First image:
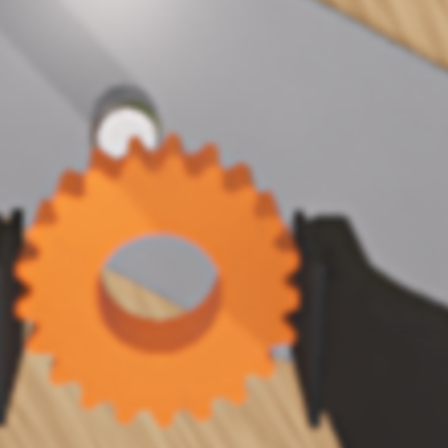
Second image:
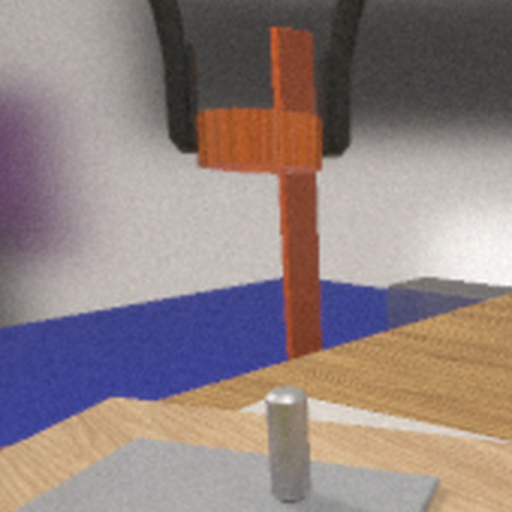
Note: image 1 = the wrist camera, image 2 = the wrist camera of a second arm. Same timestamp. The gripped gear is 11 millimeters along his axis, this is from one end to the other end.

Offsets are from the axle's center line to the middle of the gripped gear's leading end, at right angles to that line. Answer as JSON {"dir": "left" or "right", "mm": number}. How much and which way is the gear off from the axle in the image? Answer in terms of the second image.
{"dir": "left", "mm": 3}
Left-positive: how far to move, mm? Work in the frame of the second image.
-3 mm
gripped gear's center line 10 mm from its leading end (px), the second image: (259, 123)
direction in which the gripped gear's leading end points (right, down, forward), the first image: [0.00, -0.23, 0.97]
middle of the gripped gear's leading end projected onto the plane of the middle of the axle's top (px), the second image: (273, 382)
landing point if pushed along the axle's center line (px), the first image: (146, 187)
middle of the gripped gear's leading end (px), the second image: (260, 168)
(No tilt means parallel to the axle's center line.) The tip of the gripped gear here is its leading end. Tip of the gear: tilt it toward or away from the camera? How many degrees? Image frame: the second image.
Away, 6°
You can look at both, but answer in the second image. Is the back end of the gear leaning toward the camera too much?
No
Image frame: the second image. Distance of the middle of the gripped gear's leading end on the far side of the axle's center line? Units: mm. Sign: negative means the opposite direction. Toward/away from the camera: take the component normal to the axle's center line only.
+7
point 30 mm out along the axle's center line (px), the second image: (280, 273)
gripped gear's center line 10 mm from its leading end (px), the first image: (158, 291)
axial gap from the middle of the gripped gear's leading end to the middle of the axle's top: 54 mm
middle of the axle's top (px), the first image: (126, 137)
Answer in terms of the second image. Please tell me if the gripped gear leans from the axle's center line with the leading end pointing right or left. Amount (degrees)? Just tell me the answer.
left, 2 degrees
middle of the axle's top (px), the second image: (286, 390)
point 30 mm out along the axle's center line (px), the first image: (129, 165)
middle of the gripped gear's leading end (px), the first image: (158, 262)
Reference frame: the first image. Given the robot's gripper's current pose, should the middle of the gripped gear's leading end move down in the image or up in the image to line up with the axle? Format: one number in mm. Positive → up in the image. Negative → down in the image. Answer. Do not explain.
+7
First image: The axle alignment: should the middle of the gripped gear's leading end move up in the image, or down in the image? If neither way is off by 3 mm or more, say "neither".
up
